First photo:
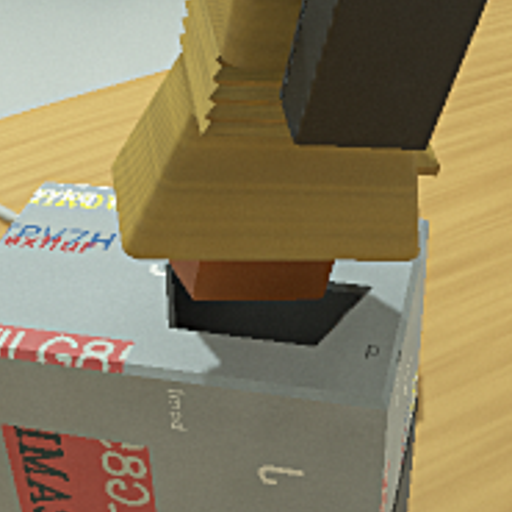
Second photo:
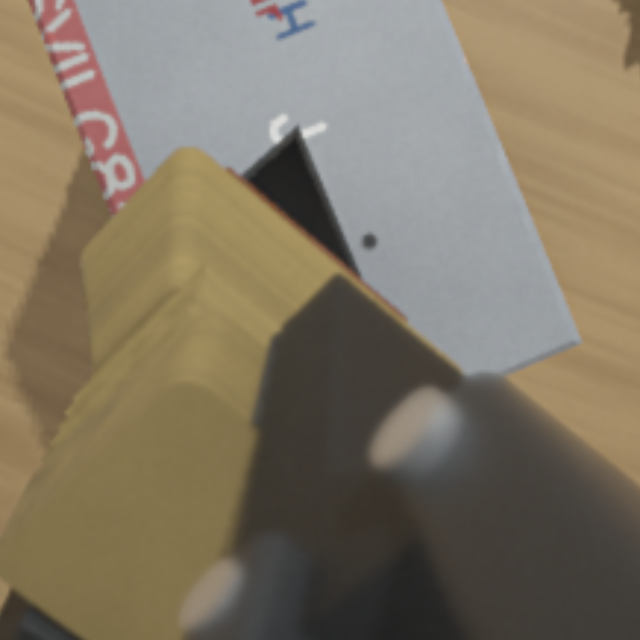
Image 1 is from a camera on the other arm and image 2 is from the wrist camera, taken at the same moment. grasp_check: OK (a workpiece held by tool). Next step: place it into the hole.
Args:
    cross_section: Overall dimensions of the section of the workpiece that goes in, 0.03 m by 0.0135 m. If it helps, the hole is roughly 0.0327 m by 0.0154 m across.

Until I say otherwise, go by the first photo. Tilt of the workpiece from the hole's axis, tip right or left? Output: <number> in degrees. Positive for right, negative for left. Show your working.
Tip at (249, 269)
20 mm back along its center line: (274, 172)
If it were straight, that would be at (245, 155)
The difference has a component of 28.6 px right
At about 6.95 px/mm, that's 28.6 / 6.95 = 4.1 mm
Its tail end leans asin(4.1 / 20) = 12° that way, so its tip points left
Final answer: -12
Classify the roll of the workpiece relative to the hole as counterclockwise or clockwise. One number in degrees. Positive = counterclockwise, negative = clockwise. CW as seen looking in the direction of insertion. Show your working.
Across its tip, its midline runs from (162, 269) to (333, 269)
Matched to the hole, that would run from (165, 242) to (334, 296)
So it's rolled about 25° counterclockwise
Final answer: 25
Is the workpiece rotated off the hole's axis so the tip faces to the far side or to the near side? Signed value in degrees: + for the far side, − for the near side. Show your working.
If it were straight, the workpiece would be seen about 56° from end-on
It's seen about 45° from end-on
Its tail end leans 56 - 45 = 11° to the near side, so its tip points to the far side
Final answer: 11
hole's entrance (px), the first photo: (254, 304)
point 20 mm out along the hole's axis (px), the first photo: (250, 195)
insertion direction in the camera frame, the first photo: [0.06, 0.76, 0.65]
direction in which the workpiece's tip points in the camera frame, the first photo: [-0.15, 0.60, 0.78]
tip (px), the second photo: (284, 275)
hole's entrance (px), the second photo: (288, 273)
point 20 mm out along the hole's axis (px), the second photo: (277, 298)
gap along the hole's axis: 6.6 mm
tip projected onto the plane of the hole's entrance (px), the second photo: (287, 268)
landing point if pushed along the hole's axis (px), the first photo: (251, 303)
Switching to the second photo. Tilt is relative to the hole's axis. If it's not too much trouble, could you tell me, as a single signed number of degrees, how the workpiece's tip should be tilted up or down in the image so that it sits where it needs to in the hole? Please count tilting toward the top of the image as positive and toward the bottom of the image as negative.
-17°
